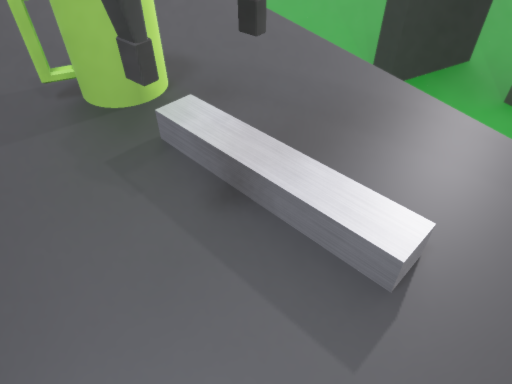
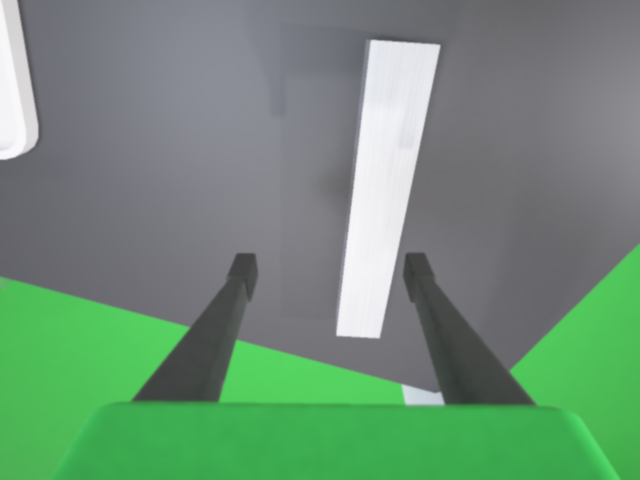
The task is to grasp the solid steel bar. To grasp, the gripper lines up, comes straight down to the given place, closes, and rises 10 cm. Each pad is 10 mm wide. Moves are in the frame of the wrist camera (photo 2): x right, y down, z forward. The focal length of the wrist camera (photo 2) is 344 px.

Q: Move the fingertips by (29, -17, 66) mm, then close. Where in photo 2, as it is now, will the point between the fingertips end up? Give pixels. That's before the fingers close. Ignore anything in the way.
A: (374, 230)

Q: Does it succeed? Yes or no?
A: No

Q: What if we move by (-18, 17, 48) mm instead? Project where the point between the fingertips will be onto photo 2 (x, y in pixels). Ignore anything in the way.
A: (296, 288)

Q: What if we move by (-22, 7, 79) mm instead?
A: (293, 266)

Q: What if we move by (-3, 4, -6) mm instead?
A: (324, 274)

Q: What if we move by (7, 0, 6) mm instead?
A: (345, 263)

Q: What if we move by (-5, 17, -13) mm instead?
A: (319, 311)

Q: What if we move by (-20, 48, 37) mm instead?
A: (290, 349)

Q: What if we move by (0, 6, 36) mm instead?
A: (328, 270)

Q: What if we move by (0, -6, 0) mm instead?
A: (330, 251)
